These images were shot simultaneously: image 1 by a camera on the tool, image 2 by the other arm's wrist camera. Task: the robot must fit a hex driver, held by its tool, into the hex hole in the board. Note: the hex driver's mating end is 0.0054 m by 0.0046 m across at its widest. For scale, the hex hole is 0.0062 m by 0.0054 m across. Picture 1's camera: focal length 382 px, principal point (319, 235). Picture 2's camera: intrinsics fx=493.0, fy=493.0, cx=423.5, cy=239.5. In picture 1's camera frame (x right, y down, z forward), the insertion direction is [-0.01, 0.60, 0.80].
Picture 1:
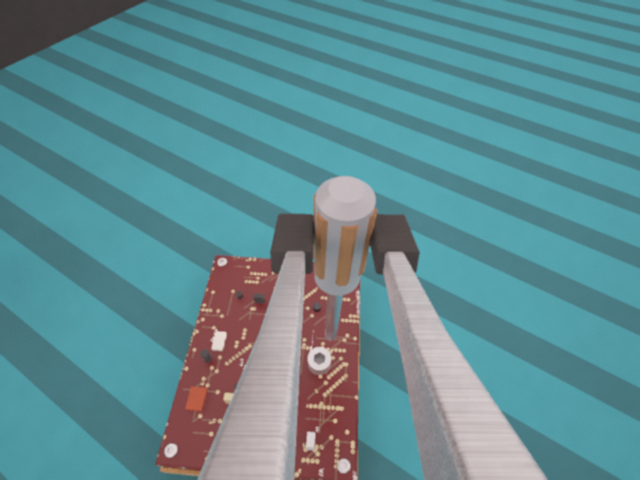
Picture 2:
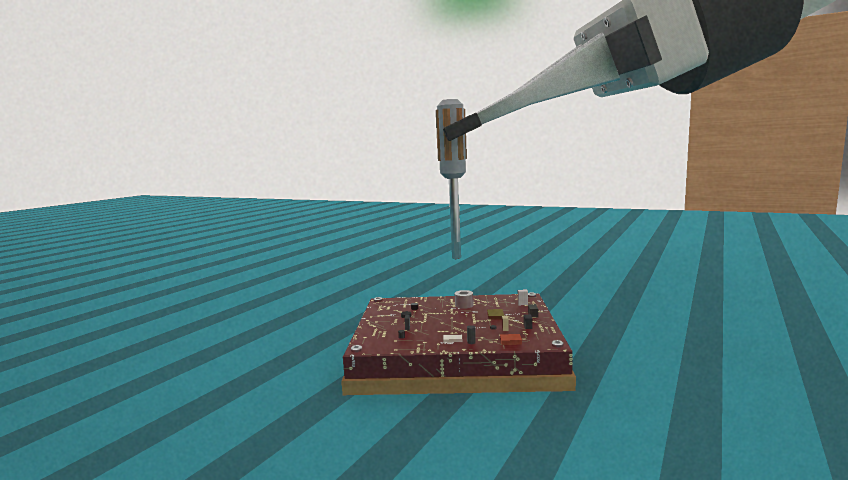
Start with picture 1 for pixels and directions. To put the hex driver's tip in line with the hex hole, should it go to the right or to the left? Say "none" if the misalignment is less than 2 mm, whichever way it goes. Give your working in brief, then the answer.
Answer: Leading end at (330, 335), hex hole at (319, 358)
Gap along the axis ≈ 19.5 mm
Pushed straight in, it lands at (329, 352)
Its miss has a component of 9.4 px to the right
Scale that way ≈ 2.18 px/mm
Offset = 9.4 / 2.18 = 4.3 mm
Final answer: left

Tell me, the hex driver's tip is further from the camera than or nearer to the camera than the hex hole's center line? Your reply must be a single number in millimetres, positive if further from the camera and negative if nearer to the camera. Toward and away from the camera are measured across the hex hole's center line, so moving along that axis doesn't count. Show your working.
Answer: Picture 1: leading end at (330, 335), hex hole at (319, 358)
Picture 2: leading end at (456, 258), hex hole at (463, 293)
Let g be the gap along the axis, d the offset away from picture 1's camera, and s the offset to the right in picture 1
s ≈ 4.3 mm
In picture 1 it looks 9.2 mm out along the axis: 0.32 g + 0.95 d - 0.03 s = 9.2
In picture 2 it looks 19.8 mm out along the axis: 0.95 g - 0.01 d + 0.31 s = 19.8
Solving: g = 19.5 mm, d = 3.3 mm
Final answer: +3.3
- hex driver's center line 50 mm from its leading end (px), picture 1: (337, 273)
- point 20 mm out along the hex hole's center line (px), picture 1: (319, 342)
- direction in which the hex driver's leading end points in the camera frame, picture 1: [-0.02, 0.60, 0.80]
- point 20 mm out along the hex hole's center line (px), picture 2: (462, 259)
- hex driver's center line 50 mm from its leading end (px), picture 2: (452, 170)
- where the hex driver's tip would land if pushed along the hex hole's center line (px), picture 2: (457, 290)
